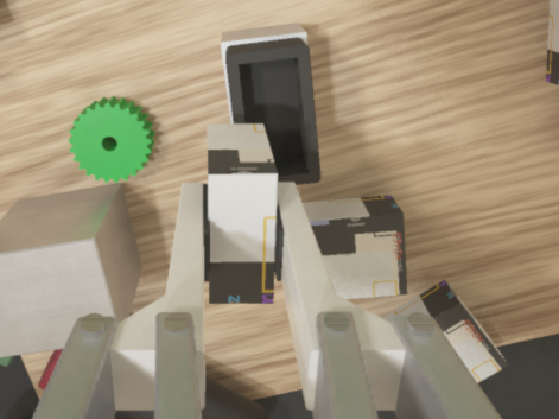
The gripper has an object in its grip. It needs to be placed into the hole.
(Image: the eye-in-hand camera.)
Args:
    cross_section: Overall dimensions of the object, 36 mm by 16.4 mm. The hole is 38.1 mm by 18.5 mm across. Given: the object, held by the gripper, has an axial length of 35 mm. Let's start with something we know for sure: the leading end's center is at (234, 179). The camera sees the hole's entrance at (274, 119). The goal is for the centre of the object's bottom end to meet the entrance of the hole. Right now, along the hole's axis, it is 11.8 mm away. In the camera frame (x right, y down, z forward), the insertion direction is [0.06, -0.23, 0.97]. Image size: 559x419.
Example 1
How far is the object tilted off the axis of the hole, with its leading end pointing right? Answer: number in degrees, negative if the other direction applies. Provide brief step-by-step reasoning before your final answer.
Leading end at (234, 179)
30 mm back along its center line: (241, 232)
If it were straight, that would be at (235, 225)
The difference has a component of 4.7 px right
At about 3.97 px/mm, that's 4.7 / 3.97 = 1.2 mm
Its rear end leans asin(1.2 / 30) = 2° that way, so its leading end points left
=> -2

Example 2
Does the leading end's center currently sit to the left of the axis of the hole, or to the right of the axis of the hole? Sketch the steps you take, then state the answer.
Leading end at (234, 179), hole at (274, 119)
Gap along the axis ≈ 11.8 mm
Pushed straight in, it lands at (234, 165)
Its miss has a component of 45.0 px left
Scale that way ≈ 3.15 px/mm
Offset = 45.0 / 3.15 = 14.3 mm
=> left

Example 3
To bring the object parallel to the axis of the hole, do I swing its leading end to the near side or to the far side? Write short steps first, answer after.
Leading end at (234, 179)
30 mm back along its center line: (241, 232)
If it were straight, that would be at (235, 225)
The difference has a component of 7.5 px to the far side
At about 3.66 px/mm, that's 7.5 / 3.66 = 2.0 mm
Its rear end leans asin(2.0 / 30) = 4° that way, so its leading end points to the near side
=> far side

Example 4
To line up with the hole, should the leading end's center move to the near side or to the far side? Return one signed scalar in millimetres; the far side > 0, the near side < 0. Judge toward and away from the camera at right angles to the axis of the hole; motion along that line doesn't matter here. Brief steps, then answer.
Leading end at (234, 179), hole at (274, 119)
Gap along the axis ≈ 11.8 mm
Pushed straight in, it lands at (234, 165)
Its miss has a component of 41.2 px to the far side
Scale that way ≈ 2.99 px/mm
Offset = 41.2 / 2.99 = 13.8 mm
=> -13.8

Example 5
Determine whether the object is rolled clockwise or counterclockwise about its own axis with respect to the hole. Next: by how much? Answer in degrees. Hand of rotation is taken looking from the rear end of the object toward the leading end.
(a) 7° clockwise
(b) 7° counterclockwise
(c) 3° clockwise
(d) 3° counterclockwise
a

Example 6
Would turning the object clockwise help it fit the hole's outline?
No.

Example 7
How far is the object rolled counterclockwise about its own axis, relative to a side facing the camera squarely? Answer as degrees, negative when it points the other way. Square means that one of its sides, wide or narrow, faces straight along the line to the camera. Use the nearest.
-7
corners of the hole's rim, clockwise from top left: (238, 64), (297, 57), (309, 173), (251, 179)
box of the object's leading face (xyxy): [207, 123, 263, 232]
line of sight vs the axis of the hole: 17°
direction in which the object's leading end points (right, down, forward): [0.01, -0.29, 0.96]
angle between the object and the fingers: 5°
